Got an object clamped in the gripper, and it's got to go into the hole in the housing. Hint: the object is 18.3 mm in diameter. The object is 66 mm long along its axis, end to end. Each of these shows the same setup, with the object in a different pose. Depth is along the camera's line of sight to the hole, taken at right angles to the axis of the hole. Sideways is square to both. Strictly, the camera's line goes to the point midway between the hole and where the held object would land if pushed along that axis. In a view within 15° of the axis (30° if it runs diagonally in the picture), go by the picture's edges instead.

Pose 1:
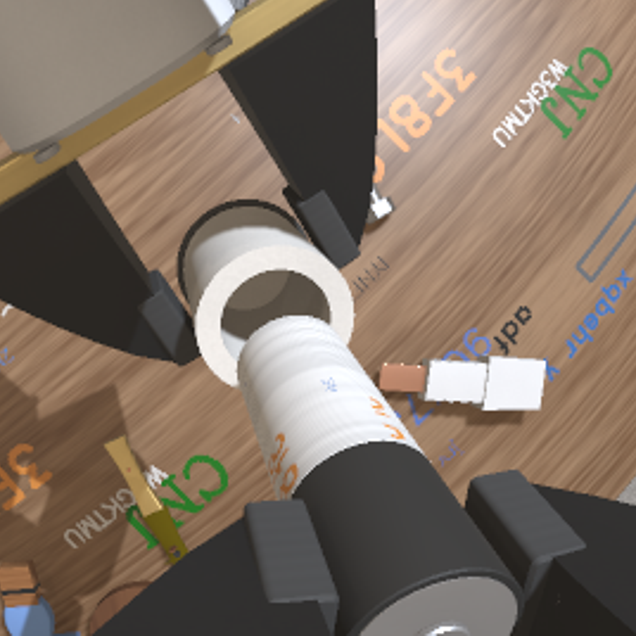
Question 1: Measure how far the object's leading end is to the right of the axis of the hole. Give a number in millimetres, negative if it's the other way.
-1.1
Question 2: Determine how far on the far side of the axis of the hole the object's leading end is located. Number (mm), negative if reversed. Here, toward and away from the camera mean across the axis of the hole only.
2.0
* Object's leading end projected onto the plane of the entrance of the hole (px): [275, 334]

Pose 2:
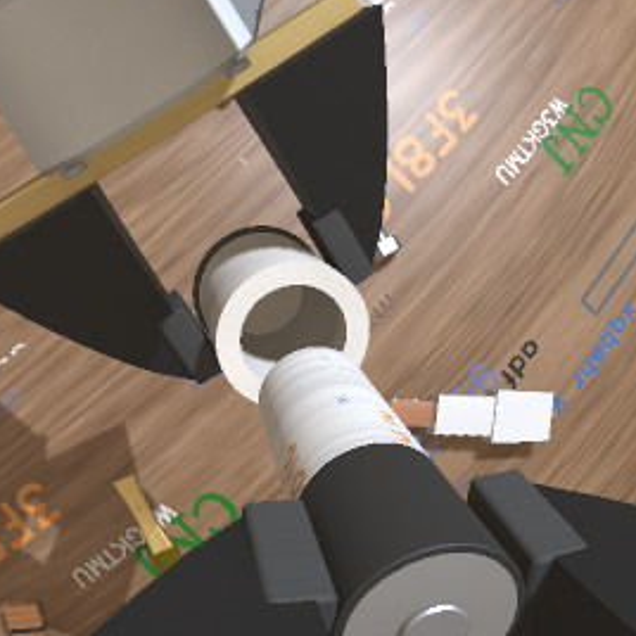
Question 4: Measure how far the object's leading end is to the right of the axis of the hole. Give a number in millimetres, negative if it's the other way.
-0.2
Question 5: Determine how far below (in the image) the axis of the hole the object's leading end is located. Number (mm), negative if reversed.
5.9
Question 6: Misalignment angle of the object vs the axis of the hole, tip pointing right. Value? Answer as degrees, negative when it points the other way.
3
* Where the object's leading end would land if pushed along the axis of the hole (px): [292, 366]

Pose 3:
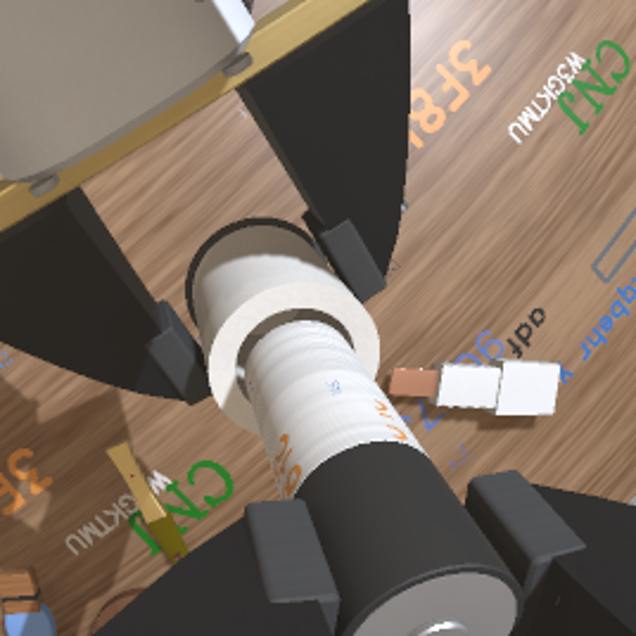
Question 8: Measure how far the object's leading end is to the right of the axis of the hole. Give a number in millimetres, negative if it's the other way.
0.0
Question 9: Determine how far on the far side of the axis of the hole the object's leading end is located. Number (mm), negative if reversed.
0.0
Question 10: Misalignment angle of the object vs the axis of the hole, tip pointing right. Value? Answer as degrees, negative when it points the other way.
0
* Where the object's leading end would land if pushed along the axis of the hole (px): [296, 364]

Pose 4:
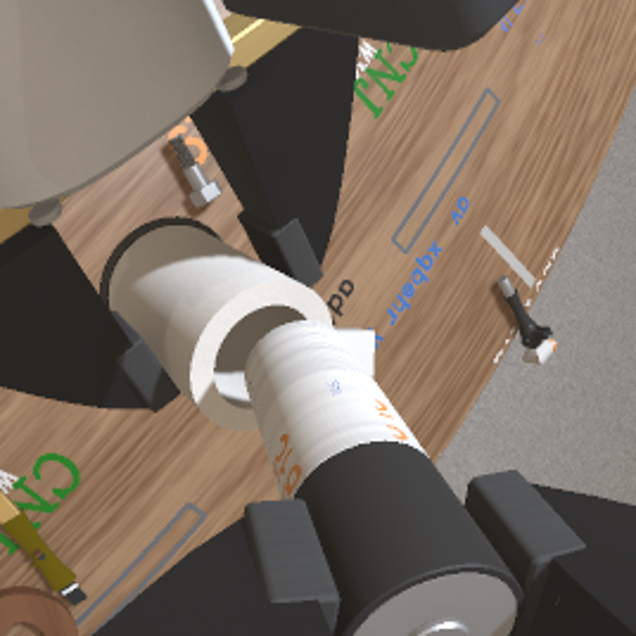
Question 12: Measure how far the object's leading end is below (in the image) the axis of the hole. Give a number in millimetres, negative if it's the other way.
-1.6
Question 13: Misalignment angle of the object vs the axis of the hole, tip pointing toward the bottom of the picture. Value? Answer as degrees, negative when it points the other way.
-13
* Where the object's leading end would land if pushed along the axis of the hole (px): [266, 347]

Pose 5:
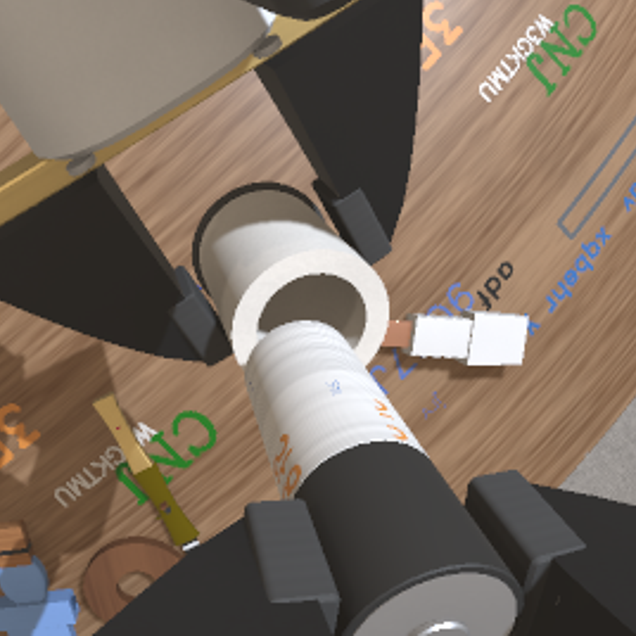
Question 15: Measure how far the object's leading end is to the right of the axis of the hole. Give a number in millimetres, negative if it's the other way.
-6.0
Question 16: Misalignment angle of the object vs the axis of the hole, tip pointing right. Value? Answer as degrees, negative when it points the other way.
1
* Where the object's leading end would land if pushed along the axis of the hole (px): [282, 340]

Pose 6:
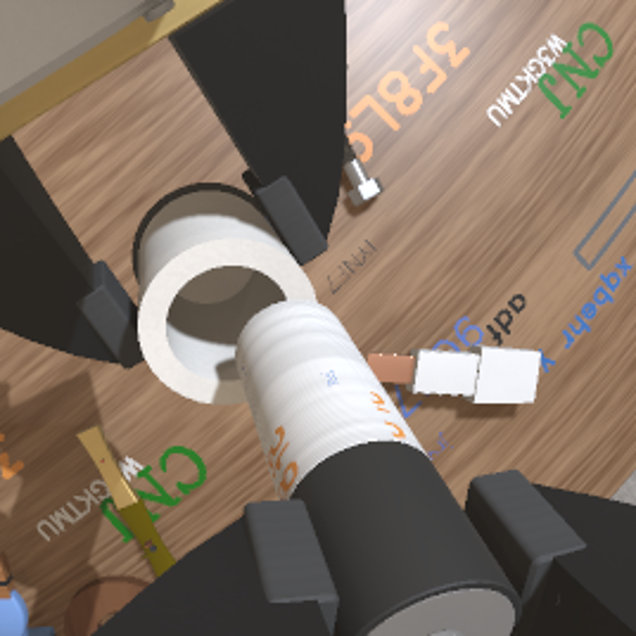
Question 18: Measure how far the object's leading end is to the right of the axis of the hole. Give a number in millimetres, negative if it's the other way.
7.6
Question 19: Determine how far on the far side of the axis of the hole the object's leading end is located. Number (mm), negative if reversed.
7.4
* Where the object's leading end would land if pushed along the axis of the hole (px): [288, 344]

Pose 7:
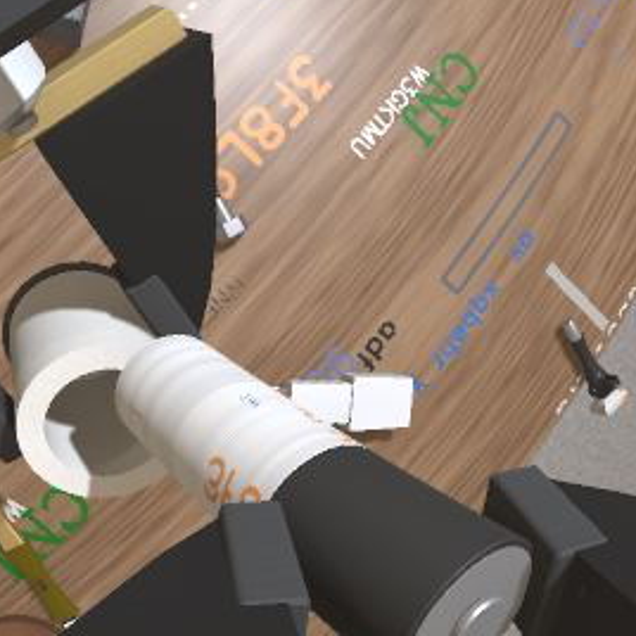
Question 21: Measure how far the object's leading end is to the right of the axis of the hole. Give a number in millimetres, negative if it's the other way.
11.3
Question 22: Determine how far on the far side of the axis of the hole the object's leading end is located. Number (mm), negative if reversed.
-4.2
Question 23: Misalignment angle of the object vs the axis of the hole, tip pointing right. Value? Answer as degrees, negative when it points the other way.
-12
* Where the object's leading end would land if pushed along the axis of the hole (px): [163, 378]

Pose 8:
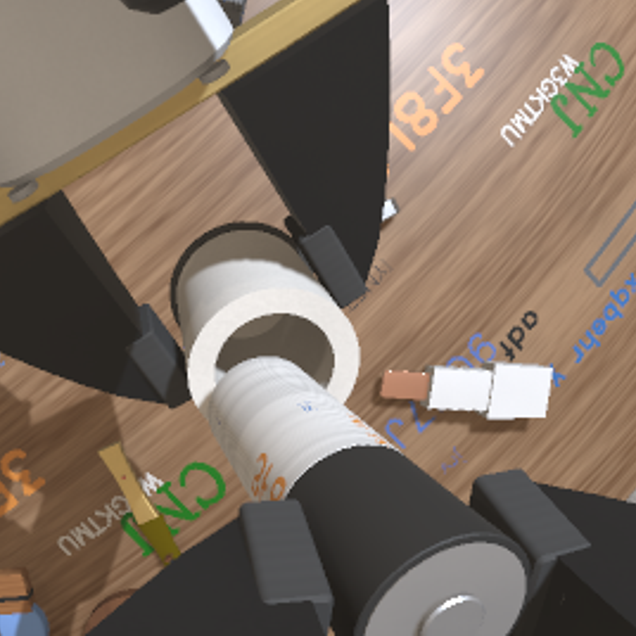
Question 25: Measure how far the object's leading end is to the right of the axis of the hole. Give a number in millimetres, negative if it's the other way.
-4.4
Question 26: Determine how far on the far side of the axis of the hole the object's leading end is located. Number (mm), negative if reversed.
3.9
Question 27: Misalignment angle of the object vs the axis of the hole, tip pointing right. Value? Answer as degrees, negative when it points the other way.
-9
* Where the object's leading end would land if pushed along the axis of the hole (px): [257, 396]
